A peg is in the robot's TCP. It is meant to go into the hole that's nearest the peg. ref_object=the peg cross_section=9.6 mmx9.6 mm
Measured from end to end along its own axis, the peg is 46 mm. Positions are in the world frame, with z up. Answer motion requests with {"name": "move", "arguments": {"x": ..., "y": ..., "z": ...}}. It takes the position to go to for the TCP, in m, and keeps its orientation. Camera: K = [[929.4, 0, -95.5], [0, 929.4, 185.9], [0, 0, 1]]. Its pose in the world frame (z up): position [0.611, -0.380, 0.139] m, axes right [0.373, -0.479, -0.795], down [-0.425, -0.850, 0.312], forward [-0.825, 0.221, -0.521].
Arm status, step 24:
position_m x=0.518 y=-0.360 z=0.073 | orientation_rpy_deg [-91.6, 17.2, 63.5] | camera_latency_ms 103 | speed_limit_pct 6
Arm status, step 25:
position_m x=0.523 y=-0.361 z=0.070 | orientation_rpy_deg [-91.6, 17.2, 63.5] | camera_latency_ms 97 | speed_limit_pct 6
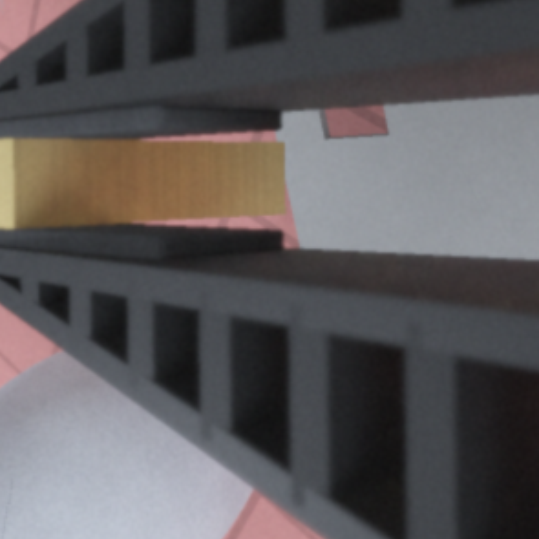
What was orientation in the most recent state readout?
[-91.6, 17.2, 63.5]

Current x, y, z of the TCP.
x=0.523 y=-0.361 z=0.070

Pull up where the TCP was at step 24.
x=0.518 y=-0.360 z=0.073
